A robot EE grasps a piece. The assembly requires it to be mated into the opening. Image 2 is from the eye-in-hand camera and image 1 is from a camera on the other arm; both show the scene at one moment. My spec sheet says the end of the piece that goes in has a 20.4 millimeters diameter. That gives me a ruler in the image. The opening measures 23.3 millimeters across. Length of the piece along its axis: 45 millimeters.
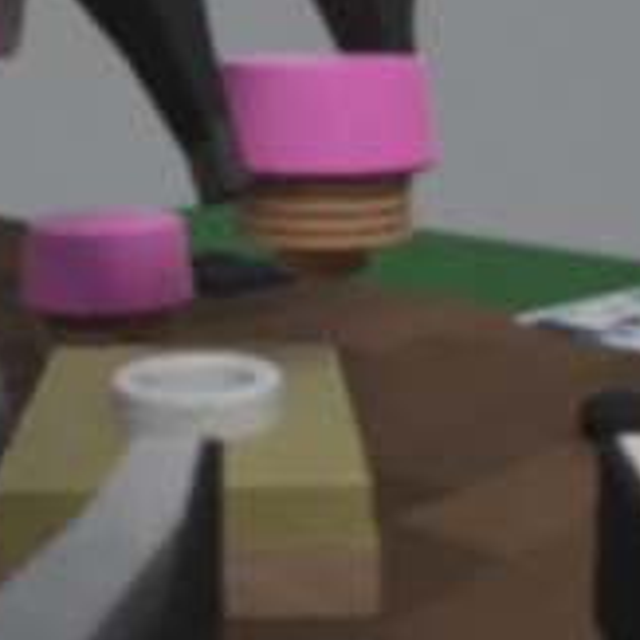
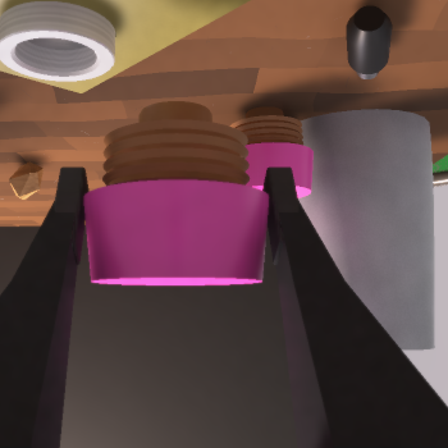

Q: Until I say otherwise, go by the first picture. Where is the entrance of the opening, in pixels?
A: [197, 374]

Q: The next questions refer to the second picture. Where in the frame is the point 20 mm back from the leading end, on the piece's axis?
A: [175, 184]

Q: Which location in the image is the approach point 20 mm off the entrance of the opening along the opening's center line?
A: [51, 124]

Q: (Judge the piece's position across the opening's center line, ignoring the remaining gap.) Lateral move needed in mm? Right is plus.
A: -34.0 mm

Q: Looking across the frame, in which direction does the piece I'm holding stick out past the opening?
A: To the right.

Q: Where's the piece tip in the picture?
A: [175, 113]

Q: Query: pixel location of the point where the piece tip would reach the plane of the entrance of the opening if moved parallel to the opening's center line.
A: [175, 59]

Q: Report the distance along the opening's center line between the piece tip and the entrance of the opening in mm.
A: 16.6 mm

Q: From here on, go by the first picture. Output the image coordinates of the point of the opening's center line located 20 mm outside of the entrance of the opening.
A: [196, 276]

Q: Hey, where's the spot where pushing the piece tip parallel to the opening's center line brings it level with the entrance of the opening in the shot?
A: [322, 344]

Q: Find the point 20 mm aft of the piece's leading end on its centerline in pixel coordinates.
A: [322, 176]

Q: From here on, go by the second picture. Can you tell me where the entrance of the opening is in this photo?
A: [56, 58]

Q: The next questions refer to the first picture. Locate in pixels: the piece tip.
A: [322, 269]

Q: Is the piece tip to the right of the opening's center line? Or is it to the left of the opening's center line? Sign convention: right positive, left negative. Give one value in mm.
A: 26.0

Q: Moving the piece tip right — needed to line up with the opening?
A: no
